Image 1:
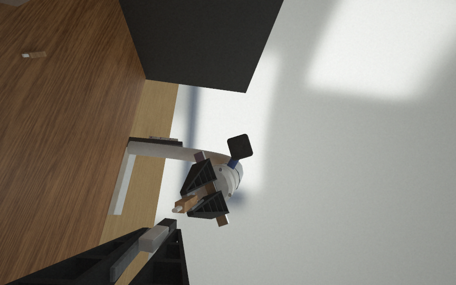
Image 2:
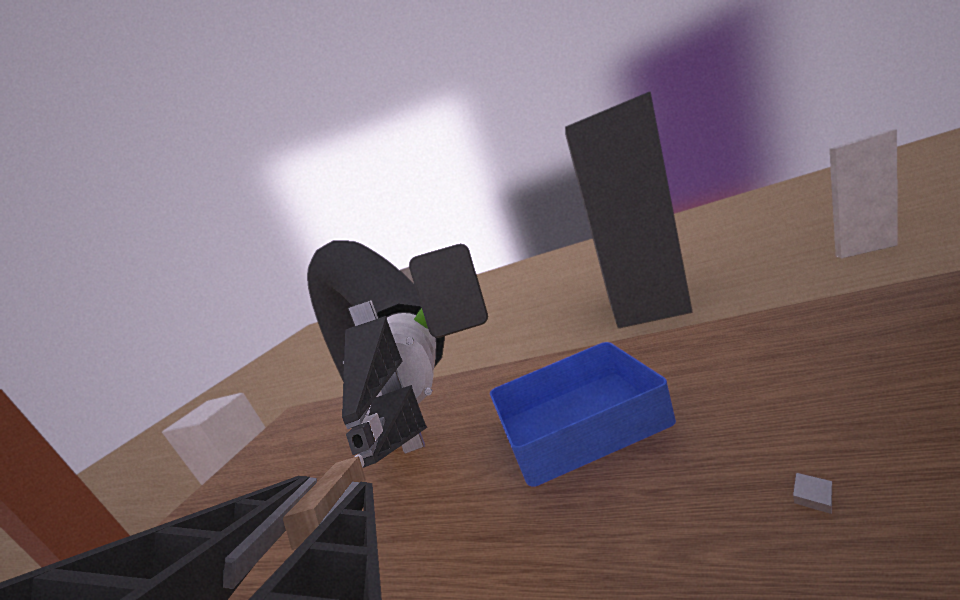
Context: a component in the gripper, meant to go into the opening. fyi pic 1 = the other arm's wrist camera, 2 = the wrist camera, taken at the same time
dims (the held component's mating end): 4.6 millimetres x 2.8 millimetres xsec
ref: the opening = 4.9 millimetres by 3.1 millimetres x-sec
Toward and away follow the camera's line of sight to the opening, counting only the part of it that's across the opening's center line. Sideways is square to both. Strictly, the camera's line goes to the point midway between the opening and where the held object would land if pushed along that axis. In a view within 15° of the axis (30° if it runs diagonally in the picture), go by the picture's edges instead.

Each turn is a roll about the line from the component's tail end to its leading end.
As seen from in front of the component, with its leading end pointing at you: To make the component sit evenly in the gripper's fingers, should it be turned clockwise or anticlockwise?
Anticlockwise

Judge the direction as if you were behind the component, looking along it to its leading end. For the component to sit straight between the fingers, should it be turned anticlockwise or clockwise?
Clockwise

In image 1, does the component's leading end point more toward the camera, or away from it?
Toward
